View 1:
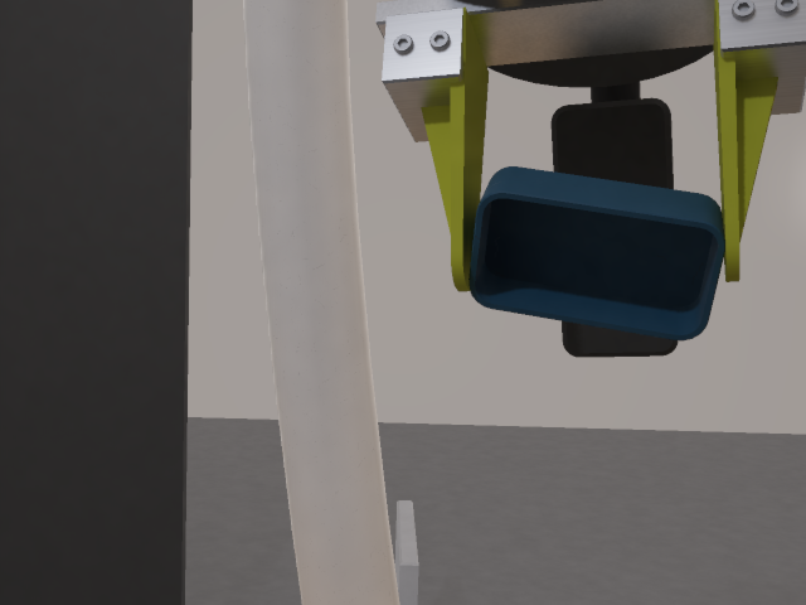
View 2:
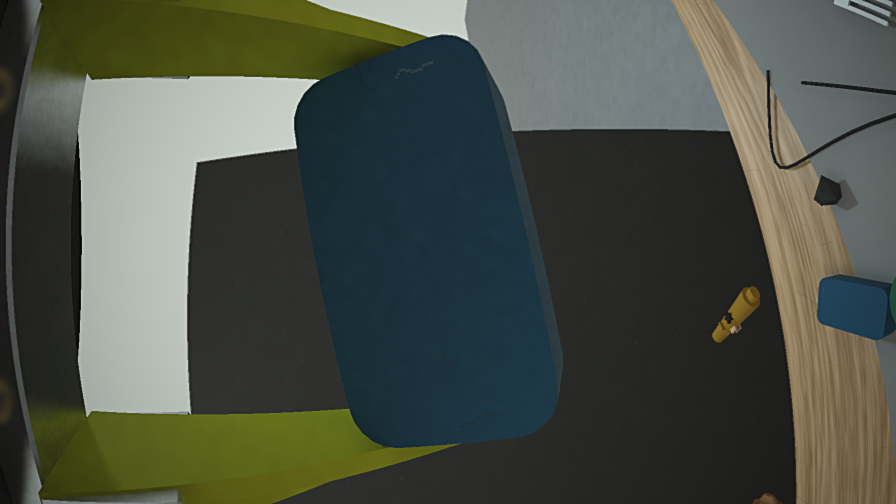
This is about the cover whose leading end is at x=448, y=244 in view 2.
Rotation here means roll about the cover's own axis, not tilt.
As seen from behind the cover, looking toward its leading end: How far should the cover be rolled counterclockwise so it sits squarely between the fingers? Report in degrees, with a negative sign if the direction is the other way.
-13
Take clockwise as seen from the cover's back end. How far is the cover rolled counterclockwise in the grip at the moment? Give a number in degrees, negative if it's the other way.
13
